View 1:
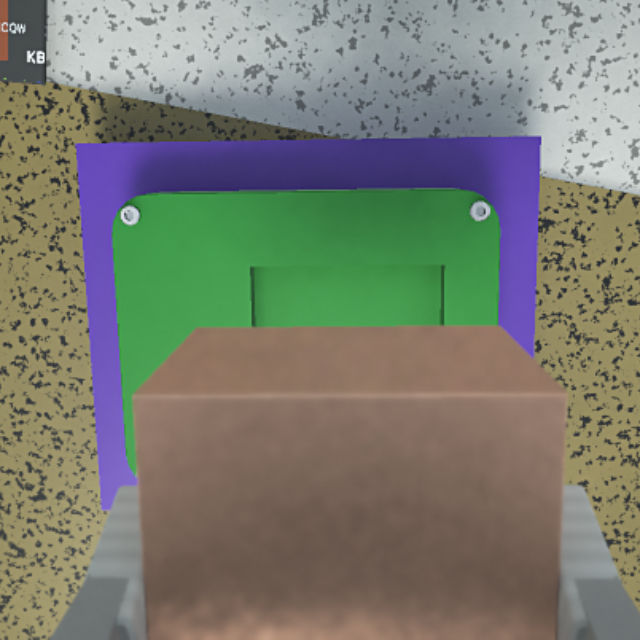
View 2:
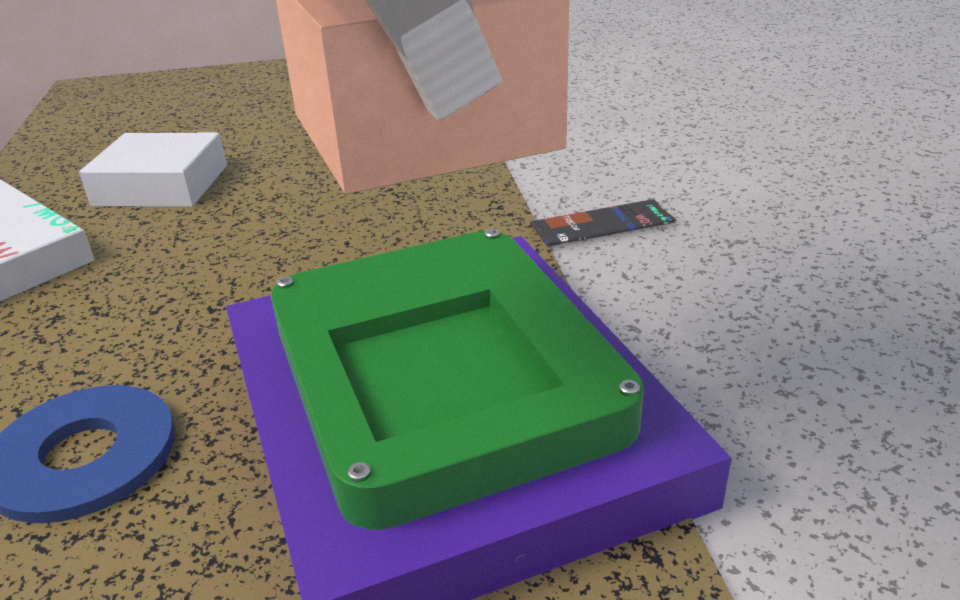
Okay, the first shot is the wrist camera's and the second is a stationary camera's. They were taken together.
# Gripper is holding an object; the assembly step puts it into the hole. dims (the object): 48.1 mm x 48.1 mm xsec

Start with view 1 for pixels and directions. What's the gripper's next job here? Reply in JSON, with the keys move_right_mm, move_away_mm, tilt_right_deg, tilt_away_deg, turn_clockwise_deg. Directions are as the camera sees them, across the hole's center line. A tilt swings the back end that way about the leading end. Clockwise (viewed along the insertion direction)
{"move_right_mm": 0.0, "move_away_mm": 0.6, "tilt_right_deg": 0, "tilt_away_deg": 0, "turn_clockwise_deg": 0}
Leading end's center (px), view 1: (348, 468)
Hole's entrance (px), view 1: (347, 359)
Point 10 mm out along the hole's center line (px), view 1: (347, 371)
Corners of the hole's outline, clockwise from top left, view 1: (250, 266), (444, 264), (442, 449), (255, 450)
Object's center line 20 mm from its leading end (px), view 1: (349, 536)
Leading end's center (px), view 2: (422, 131)
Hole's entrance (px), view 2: (439, 356)
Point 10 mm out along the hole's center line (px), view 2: (436, 326)
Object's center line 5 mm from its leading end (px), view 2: (420, 109)
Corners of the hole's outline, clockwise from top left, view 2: (327, 330), (489, 289), (565, 385), (375, 442)
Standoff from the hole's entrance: 63.9 mm
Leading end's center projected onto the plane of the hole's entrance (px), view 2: (441, 355)
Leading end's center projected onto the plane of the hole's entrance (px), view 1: (347, 357)
